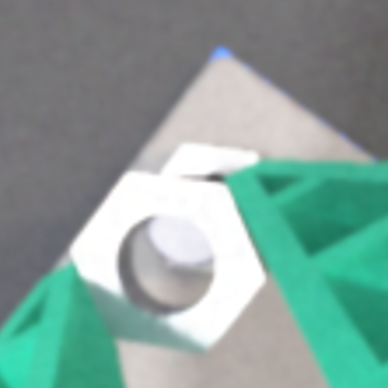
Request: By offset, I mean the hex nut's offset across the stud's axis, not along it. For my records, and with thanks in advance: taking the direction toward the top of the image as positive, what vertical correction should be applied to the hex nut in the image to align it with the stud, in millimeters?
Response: +4.5 mm
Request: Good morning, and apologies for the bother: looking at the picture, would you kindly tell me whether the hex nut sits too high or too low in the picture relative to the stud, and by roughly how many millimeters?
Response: Too low, by 4.5 mm
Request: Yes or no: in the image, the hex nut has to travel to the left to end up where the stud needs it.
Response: No
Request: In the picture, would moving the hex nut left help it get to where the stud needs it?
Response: No
